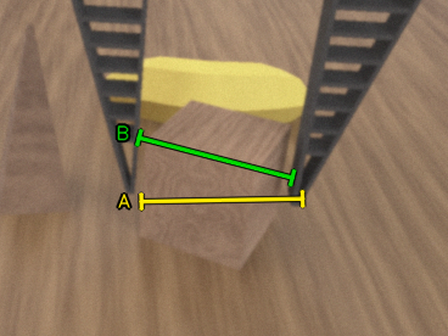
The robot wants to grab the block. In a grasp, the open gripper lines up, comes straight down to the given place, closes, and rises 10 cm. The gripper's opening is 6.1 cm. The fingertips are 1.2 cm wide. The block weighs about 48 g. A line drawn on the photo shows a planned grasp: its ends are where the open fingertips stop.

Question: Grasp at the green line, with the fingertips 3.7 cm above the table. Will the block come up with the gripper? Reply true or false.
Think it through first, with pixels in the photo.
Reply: Open fingertips: [139, 137] and [292, 177]
Way in: clear.
The fingers overlap it by 0.7 cm from their tips.
Width at the pads: 4.2 cm
Once gripped, the pads press on it head-on.
Weight: about 48 g
Center of mass: [214, 181], 0.8 cm horizontally from the middle of where it's gripped
The pads can hold that.
Answer: true
